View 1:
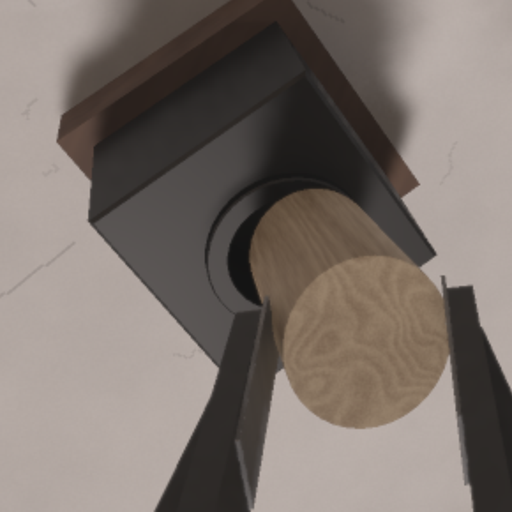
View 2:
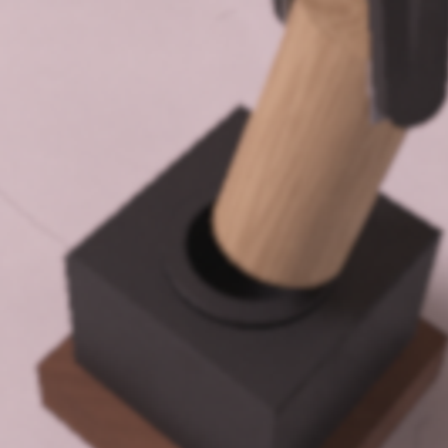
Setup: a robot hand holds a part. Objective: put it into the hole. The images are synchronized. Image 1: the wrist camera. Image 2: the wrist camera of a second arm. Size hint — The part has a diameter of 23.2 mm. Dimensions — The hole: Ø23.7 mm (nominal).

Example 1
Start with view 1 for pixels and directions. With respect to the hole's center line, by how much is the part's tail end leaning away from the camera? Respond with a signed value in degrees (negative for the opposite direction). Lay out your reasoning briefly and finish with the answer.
Tip at (313, 251)
30 mm back along its center line: (344, 301)
If it were straight, that would be at (350, 345)
The difference has a component of 39.7 px towards the camera
At about 5.55 px/mm, that's 39.7 / 5.55 = 7.2 mm
Its tail end leans asin(7.2 / 30) = 14° that way, so its tip points away from the camera
Answer: -14
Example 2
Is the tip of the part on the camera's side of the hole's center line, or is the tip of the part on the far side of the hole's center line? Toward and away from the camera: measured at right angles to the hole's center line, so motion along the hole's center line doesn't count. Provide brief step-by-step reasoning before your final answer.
View 1: tip at (313, 251), hole at (289, 254)
View 2: tip at (280, 231), hole at (251, 245)
Let g be the gap along the axis, d the offset away from view 1's camera, and s the offset to the right in view 1
s ≈ 4.3 mm
In view 1 it looks 1.0 mm out along the axis: 0.5 g + 0.86 d - 0.02 s = 1.0
In view 2 it looks 2.7 mm out along the axis: 0.59 g - 0.51 d - 0.62 s = 2.7
Solving: g = 6.8 mm, d = -2.7 mm
Answer: camera's side
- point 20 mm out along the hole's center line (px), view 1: (309, 311)
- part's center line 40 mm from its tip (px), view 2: (358, 54)
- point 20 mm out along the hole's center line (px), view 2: (257, 172)
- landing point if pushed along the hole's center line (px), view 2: (277, 255)
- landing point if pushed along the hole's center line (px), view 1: (306, 234)
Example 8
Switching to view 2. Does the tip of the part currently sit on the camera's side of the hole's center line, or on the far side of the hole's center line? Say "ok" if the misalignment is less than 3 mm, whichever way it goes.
ok
